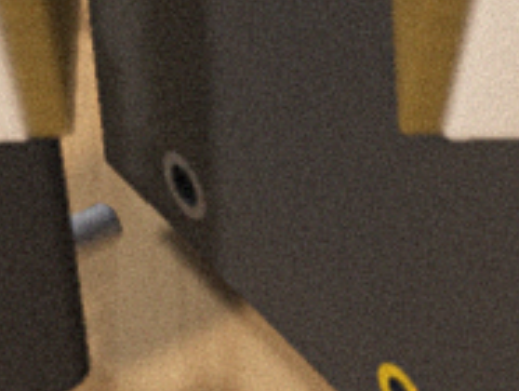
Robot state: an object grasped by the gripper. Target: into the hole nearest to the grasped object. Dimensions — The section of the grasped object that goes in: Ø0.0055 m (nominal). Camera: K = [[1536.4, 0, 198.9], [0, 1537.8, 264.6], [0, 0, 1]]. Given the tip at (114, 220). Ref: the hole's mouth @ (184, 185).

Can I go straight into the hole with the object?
Yes. It's lined up and straight, so guide it straight in.
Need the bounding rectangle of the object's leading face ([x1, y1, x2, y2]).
[105, 205, 122, 234]
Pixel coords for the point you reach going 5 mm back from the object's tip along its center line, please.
(79, 237)
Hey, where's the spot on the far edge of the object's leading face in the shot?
(109, 222)
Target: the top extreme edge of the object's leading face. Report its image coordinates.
(107, 206)
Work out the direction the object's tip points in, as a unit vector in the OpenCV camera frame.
[0.83, -0.42, 0.37]
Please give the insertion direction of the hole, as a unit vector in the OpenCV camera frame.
[0.82, -0.42, 0.38]
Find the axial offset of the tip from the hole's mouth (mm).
10.4
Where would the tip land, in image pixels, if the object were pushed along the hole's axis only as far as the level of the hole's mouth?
(183, 185)
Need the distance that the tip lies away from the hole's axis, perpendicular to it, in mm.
0.1
